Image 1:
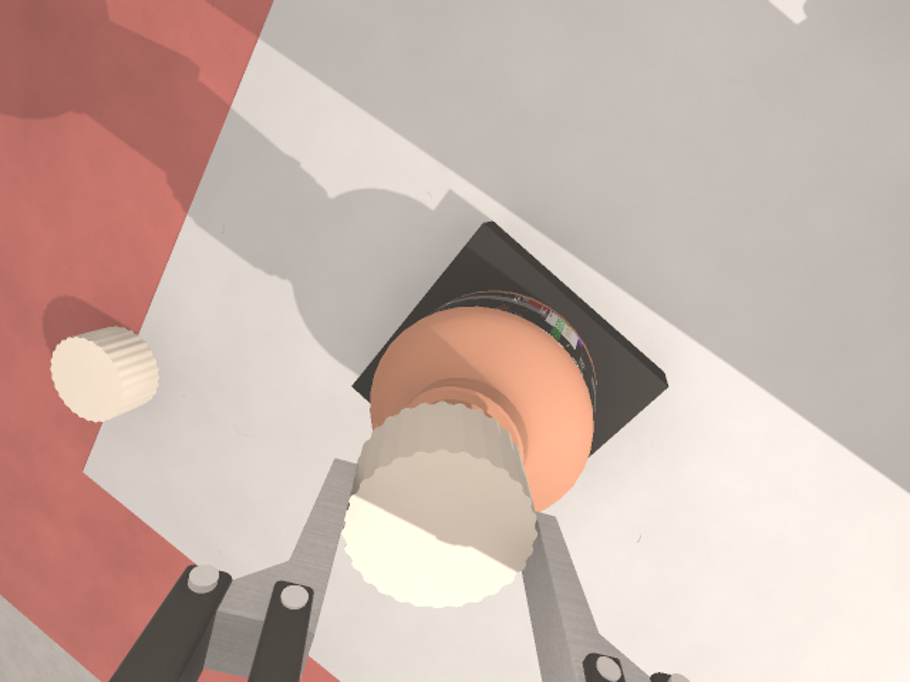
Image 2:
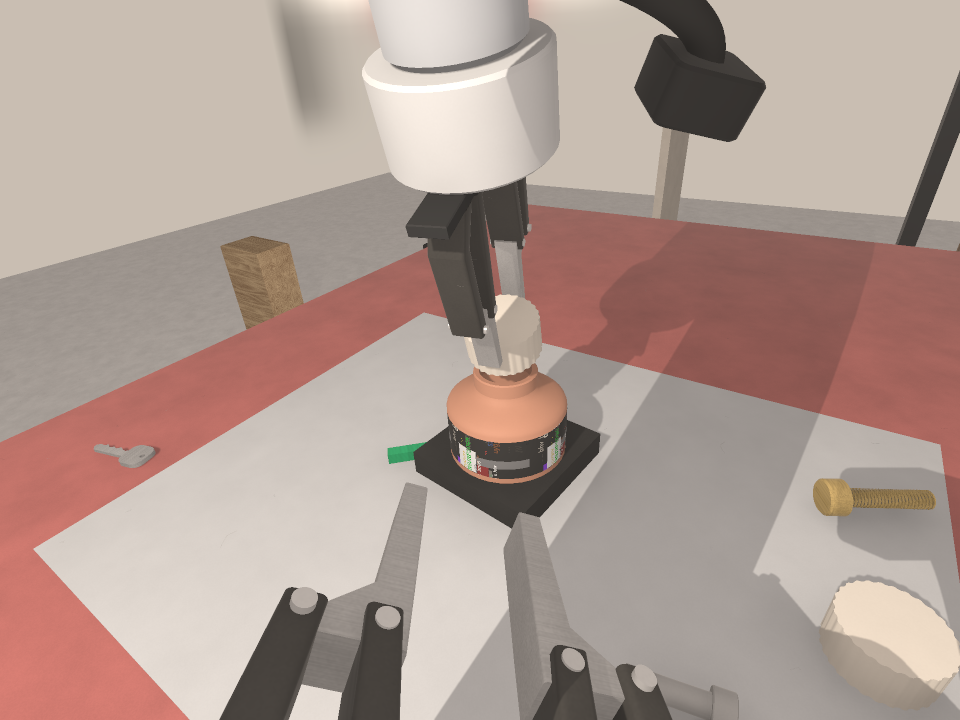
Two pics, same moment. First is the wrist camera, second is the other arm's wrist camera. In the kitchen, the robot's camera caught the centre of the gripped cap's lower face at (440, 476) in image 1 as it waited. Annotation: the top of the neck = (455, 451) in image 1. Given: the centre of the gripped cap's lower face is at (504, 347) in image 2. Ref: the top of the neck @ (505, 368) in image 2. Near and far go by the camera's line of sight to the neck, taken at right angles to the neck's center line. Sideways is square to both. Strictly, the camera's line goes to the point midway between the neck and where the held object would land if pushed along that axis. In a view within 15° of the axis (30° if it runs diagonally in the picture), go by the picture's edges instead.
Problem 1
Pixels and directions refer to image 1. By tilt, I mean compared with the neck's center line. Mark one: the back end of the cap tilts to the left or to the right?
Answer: right

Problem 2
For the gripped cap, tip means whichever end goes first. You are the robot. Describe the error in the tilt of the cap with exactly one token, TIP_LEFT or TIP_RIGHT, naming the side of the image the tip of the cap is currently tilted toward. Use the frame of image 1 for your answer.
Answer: TIP_LEFT

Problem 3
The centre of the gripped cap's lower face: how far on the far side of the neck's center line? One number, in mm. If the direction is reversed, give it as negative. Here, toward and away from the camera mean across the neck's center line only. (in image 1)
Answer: 0
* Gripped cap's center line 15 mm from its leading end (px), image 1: (440, 509)
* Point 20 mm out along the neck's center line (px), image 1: (436, 483)
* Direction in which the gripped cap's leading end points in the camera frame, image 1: [-0.02, -0.35, 0.94]
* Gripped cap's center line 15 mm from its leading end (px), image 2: (502, 331)
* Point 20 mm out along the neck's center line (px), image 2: (504, 342)
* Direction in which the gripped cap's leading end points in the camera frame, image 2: [0.15, 0.66, 0.73]
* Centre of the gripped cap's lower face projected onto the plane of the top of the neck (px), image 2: (505, 368)
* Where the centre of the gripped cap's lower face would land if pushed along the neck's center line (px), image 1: (455, 451)
